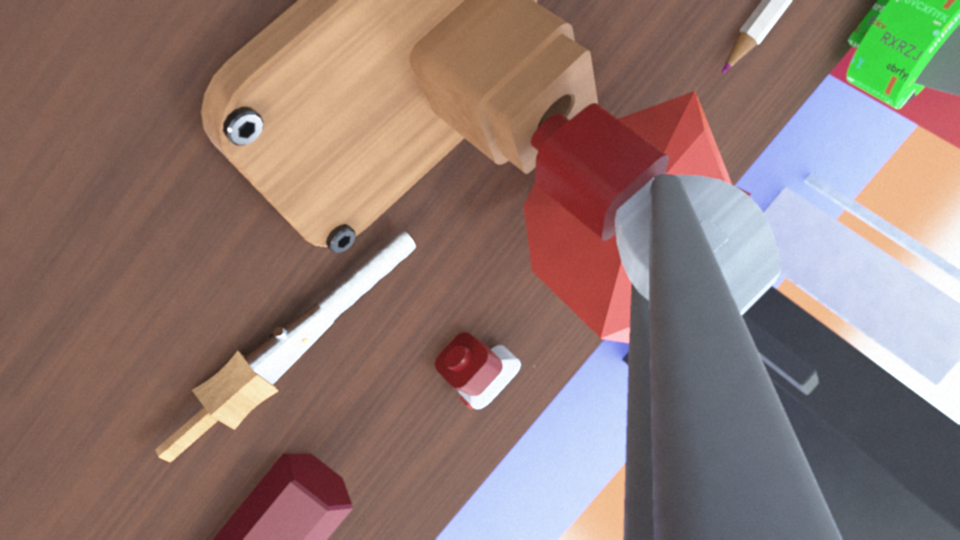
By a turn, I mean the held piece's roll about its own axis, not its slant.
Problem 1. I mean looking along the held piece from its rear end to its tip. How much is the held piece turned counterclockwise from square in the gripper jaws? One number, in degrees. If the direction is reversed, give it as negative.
+10
